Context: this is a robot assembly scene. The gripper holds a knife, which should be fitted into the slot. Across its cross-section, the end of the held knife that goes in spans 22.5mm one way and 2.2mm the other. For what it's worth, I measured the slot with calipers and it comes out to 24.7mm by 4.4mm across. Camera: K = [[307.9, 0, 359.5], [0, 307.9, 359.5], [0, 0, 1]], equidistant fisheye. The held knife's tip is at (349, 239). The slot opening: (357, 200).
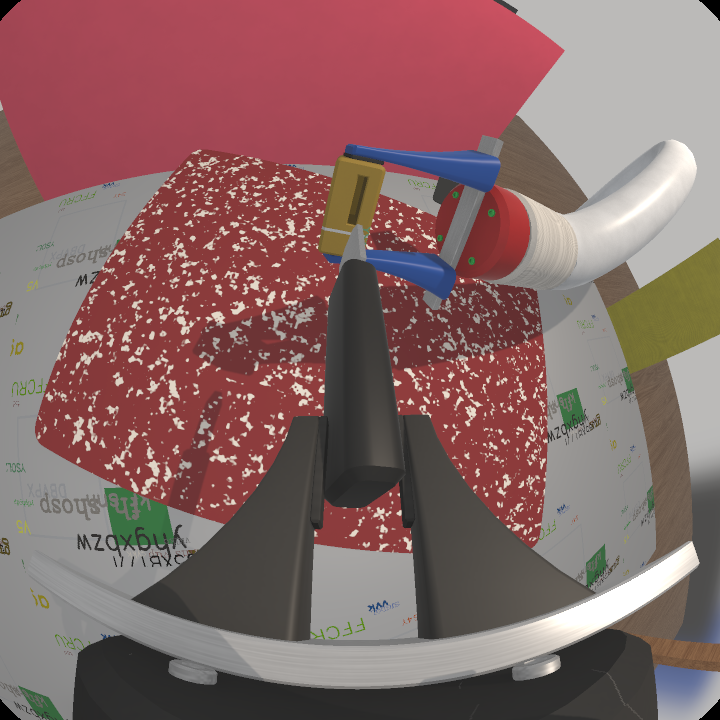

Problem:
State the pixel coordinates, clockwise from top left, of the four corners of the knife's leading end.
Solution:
(352, 229), (355, 230), (347, 249), (344, 248)
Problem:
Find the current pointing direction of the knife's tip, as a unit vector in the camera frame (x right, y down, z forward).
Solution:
[-0.04, -0.74, 0.67]
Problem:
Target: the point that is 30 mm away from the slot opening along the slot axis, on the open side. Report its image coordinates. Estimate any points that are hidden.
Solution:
(359, 215)
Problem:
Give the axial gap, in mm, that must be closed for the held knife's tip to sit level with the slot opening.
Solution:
Can't tell exactly when looking along the axis: probably 5 to 21 mm. A look from the side would help.
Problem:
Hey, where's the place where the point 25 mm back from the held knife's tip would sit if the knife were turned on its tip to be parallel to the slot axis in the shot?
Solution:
(350, 260)
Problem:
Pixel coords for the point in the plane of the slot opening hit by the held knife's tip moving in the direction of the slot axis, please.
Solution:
(349, 229)
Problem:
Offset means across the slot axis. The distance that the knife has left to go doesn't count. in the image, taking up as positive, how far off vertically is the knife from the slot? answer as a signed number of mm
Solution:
-14.6 mm
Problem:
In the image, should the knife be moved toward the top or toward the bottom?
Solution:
Top
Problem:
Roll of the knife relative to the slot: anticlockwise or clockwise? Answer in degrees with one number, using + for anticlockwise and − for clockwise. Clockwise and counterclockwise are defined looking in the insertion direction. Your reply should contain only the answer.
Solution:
-8
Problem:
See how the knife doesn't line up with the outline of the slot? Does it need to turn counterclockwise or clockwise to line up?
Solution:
counterclockwise
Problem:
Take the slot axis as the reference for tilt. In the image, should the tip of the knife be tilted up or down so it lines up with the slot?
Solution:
down
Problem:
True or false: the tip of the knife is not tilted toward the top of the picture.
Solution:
False
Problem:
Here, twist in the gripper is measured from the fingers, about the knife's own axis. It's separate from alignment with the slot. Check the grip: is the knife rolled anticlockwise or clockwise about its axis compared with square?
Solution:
clockwise
